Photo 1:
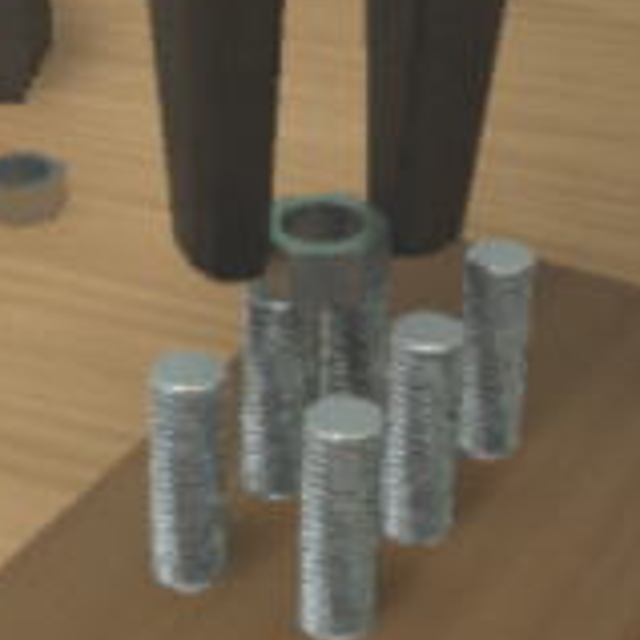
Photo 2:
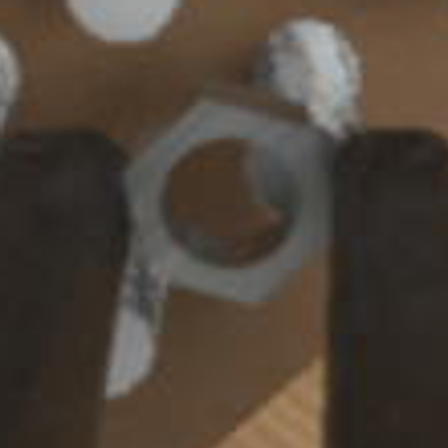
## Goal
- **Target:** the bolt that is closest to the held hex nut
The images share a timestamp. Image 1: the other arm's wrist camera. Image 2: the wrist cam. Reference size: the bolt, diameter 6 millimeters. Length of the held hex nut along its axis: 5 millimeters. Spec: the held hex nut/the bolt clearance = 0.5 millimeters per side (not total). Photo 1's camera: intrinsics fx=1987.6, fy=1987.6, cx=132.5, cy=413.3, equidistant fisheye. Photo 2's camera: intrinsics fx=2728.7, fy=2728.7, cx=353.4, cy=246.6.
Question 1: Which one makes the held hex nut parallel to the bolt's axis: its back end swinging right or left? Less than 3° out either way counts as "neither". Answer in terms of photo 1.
neither

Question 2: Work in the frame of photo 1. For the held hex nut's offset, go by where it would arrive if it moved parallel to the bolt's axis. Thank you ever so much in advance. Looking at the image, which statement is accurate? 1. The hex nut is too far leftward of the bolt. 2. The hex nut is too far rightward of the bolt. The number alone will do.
2

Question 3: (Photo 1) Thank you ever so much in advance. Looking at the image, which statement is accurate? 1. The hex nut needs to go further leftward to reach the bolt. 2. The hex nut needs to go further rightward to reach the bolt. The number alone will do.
1

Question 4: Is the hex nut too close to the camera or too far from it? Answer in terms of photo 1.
Too far

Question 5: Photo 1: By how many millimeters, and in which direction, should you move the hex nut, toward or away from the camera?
1.3 mm toward the camera

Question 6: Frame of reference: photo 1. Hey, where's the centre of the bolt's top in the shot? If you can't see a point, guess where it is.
(280, 288)

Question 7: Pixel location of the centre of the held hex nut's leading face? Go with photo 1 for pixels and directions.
(321, 277)

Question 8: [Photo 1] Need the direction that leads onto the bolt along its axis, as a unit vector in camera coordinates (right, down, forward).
[0.02, 0.85, 0.53]

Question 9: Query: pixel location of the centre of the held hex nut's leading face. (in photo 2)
(231, 174)

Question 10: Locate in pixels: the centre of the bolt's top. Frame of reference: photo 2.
(300, 171)

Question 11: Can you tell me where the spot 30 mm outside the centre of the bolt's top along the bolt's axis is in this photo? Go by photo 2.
(287, 402)

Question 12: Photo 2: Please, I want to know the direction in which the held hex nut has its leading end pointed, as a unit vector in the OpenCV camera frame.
[-0.03, -0.32, 0.95]

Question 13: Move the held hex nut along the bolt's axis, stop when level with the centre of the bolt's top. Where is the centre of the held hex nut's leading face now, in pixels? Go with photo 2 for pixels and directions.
(231, 171)

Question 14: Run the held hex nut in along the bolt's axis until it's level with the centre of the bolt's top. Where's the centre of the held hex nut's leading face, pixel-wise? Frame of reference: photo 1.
(321, 281)
